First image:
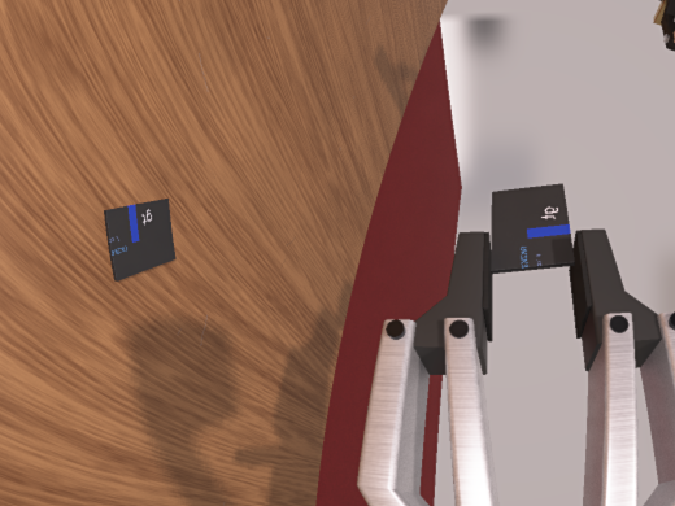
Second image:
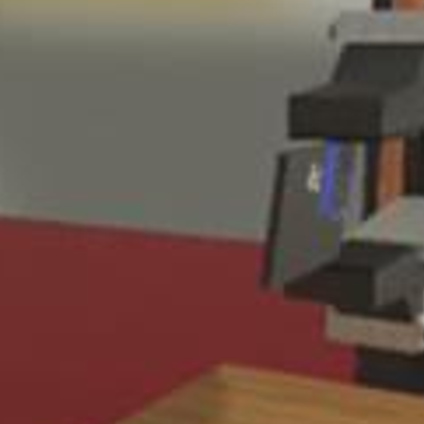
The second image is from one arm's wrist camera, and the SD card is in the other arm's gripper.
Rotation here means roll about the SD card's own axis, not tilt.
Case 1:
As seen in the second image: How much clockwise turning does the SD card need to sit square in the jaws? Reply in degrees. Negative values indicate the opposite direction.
-8

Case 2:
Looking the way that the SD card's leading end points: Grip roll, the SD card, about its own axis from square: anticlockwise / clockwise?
anticlockwise

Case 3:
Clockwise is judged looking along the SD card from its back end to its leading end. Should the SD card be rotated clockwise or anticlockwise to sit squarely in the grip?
clockwise
